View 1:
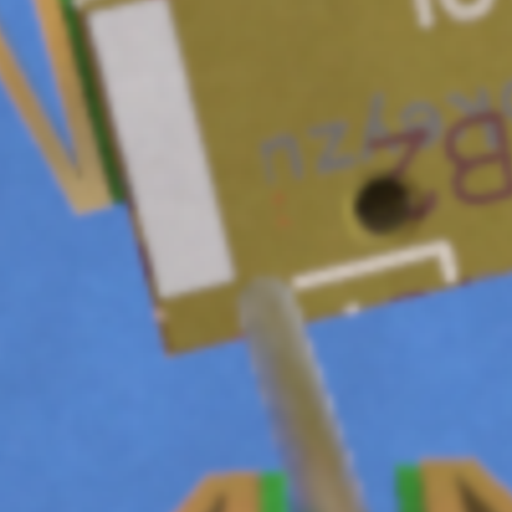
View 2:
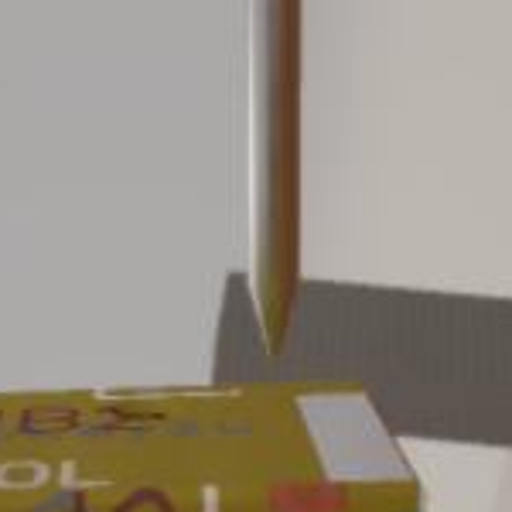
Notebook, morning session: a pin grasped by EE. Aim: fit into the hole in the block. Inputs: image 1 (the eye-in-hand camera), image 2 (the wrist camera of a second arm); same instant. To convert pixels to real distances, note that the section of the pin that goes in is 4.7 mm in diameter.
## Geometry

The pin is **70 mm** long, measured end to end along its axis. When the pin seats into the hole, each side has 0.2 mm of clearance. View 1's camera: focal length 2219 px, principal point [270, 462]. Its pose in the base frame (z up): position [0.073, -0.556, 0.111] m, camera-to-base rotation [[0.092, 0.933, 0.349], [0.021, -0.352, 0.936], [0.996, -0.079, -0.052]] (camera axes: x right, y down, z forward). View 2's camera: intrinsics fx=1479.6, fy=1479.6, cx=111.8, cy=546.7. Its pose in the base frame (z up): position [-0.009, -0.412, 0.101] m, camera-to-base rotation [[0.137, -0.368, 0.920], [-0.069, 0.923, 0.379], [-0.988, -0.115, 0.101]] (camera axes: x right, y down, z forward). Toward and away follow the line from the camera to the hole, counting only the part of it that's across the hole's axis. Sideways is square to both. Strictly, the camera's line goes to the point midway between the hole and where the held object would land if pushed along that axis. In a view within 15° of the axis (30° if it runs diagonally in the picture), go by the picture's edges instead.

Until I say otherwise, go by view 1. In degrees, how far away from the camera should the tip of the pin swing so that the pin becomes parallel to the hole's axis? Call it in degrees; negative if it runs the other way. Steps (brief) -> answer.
If it were straight, the pin would be seen about 16° from end-on
It's seen about 17° from end-on
Its back end leans 17 - 16 = 1° away from the camera, so its tip points towards the camera
Answer: +1
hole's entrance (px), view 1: [384, 208]
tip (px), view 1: [258, 280]
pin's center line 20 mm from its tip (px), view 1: [282, 357]
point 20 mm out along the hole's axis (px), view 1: [419, 270]
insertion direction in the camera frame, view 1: [-0.09, -0.34, 0.94]
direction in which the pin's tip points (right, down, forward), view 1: [-0.09, -0.36, 0.93]
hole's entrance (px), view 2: [146, 409]
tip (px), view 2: [274, 359]
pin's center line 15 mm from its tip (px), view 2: [273, 191]
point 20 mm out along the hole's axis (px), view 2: [139, 183]
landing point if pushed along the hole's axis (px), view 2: [274, 397]
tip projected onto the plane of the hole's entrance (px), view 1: [255, 269]
